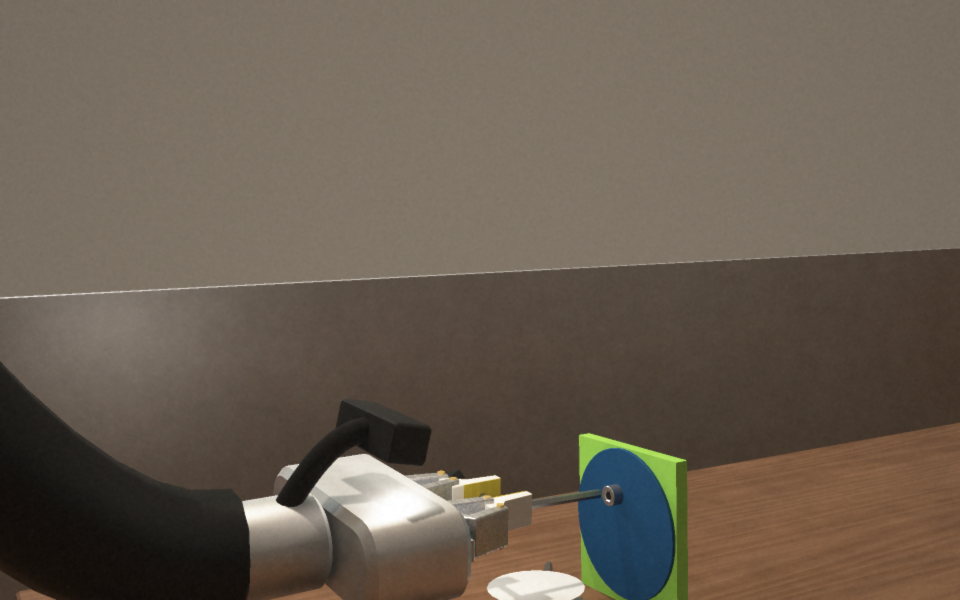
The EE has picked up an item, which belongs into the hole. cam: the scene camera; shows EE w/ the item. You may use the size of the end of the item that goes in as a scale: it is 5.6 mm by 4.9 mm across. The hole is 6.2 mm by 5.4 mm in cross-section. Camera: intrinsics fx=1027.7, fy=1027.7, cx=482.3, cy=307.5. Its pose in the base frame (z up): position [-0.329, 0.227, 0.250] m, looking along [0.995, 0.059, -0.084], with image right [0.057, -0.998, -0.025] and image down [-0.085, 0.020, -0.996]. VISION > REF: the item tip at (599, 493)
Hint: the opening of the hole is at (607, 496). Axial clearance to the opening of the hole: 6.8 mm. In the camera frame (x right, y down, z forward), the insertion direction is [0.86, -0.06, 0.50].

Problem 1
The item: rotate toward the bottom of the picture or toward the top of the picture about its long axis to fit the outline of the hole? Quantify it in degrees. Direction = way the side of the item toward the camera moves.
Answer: Can't tell exactly from this view: somewhere between 22° up and 24° down. A closer look or another angle would help.

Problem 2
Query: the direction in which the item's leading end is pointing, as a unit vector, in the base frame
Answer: [0.52, -0.85, -0.01]

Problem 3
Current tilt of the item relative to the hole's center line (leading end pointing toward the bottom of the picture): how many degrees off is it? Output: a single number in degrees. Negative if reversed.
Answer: +1

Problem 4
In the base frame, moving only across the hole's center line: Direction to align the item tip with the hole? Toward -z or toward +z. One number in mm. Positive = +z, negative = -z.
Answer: -3.0

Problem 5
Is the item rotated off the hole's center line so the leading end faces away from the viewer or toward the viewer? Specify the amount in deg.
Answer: toward, 2°

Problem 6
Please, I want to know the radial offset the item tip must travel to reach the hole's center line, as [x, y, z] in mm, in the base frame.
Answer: [0.4, 0.2, -3.0]

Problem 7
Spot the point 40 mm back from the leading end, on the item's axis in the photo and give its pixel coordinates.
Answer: (546, 502)

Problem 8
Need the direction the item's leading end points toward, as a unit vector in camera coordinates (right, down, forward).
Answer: [0.88, -0.05, 0.47]

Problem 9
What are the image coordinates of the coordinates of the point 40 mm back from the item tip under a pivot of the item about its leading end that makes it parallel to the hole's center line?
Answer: (547, 503)

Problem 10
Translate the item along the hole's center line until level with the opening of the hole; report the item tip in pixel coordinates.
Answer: (608, 491)

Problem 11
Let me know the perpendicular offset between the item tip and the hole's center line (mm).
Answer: 3.0 mm
